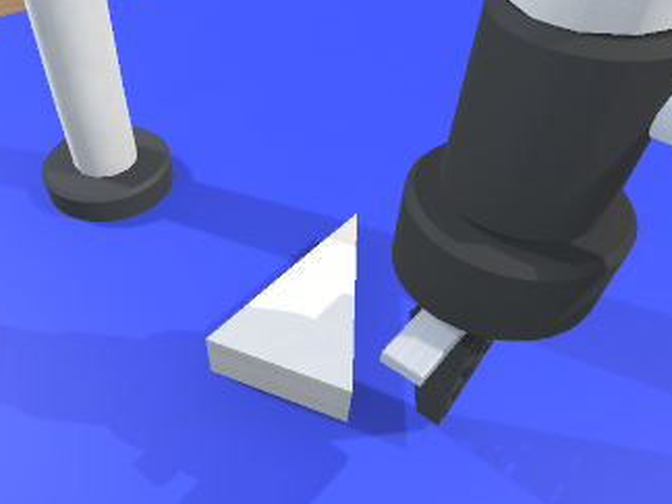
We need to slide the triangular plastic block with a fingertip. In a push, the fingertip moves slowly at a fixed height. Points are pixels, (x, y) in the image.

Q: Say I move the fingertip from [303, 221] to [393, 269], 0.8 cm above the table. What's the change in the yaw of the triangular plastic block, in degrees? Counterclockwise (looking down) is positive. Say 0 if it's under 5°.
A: -29
